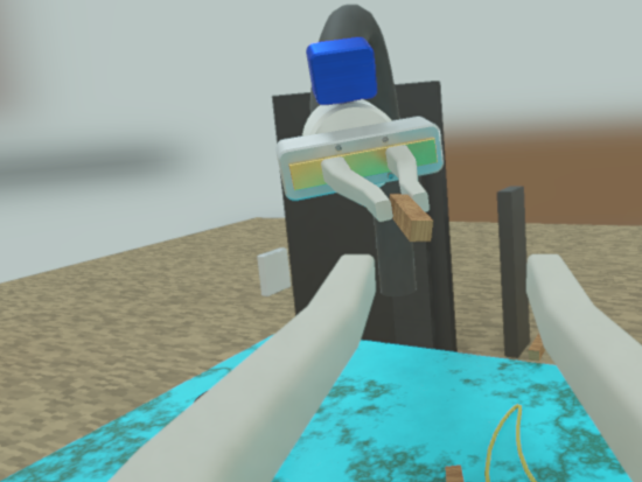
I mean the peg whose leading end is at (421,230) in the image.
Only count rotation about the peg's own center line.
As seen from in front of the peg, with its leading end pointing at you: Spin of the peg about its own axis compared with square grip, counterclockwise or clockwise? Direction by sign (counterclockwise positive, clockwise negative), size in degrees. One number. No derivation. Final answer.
-13
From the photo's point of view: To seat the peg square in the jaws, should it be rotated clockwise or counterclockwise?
Counterclockwise
